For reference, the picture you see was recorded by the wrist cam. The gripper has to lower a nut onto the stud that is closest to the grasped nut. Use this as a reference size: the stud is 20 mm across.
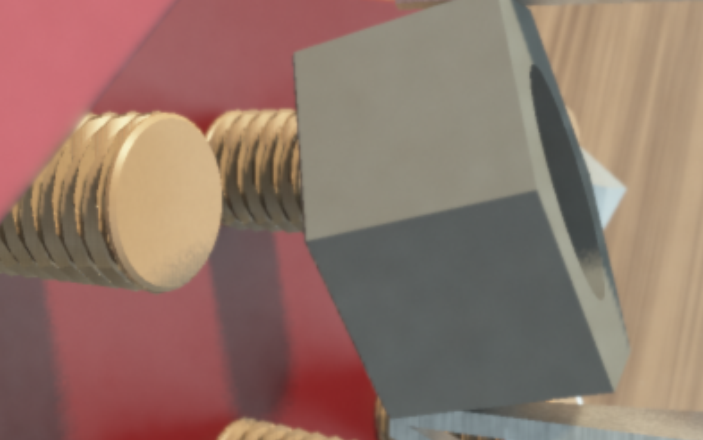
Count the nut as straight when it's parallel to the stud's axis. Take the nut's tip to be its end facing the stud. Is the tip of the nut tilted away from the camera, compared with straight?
No
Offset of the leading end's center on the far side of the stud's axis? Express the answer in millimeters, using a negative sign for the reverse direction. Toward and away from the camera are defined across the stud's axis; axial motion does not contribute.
1
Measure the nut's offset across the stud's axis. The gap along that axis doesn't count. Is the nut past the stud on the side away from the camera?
Yes
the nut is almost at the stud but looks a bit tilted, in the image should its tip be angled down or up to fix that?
its tip should be angled up.
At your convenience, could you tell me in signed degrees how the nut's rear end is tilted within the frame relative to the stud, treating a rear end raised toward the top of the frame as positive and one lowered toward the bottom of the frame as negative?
+16°
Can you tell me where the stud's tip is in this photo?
(172, 202)
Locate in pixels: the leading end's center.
(367, 225)
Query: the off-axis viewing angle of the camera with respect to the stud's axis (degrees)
52
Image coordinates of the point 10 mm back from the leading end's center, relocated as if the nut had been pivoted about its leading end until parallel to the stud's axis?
(476, 231)
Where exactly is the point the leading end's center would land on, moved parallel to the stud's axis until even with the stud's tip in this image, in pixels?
(179, 214)
